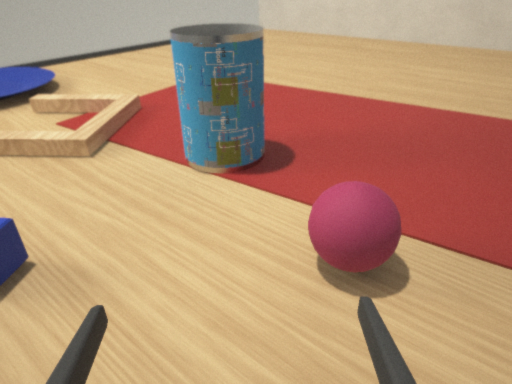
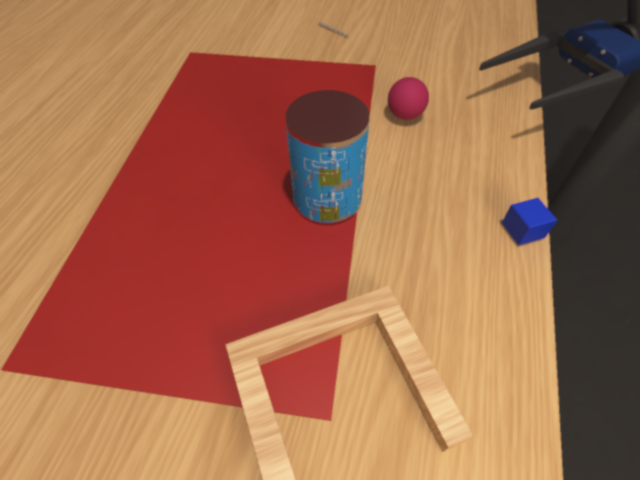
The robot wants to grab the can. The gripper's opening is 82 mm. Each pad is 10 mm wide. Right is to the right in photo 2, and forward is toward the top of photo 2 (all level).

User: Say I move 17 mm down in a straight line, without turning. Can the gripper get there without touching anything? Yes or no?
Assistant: Yes
